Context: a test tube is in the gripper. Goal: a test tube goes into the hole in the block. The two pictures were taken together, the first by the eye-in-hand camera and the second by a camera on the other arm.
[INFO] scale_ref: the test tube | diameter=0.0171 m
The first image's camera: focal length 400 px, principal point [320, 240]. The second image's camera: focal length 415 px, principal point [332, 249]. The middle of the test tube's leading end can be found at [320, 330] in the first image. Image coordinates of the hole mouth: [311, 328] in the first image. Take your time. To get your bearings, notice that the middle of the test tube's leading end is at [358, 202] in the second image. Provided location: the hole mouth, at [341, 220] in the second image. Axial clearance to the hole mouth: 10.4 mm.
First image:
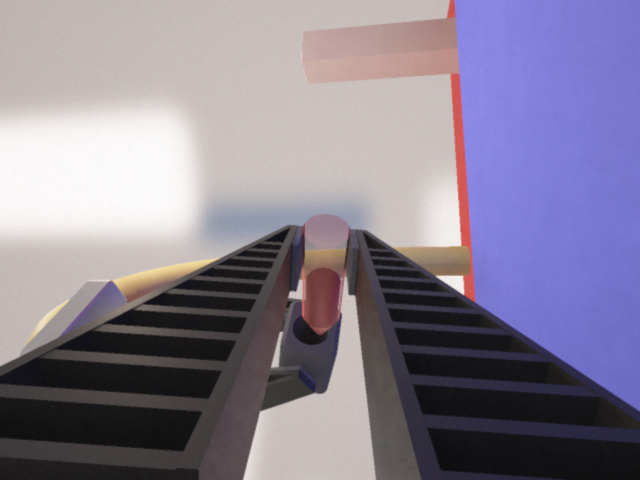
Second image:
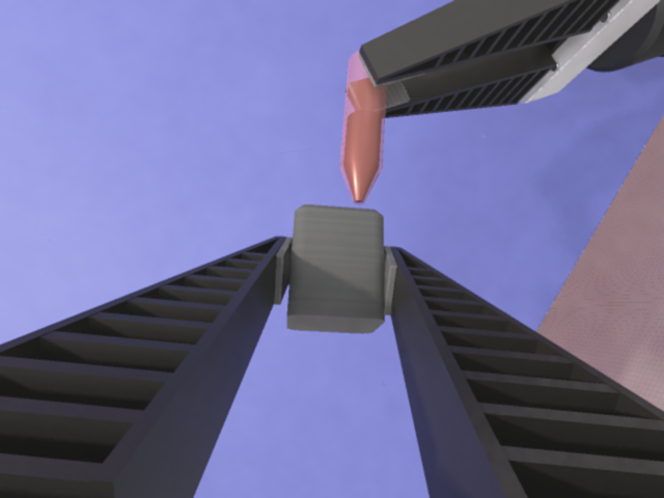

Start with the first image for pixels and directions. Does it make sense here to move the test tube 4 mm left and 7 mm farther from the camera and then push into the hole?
No. Tilt the test tube's rear end 4.3° right and 2.4° farther from the camera, pivoting on its tip. Then make that move, and slide it straight in.
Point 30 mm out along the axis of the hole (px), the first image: [317, 291]
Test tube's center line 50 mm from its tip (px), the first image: [324, 260]
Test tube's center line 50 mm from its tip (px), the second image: [366, 95]
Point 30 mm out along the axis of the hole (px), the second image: [343, 152]
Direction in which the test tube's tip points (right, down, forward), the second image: [-0.08, 0.95, -0.29]
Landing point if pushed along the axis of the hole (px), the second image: [358, 226]
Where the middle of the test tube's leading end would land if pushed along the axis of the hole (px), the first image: [317, 342]
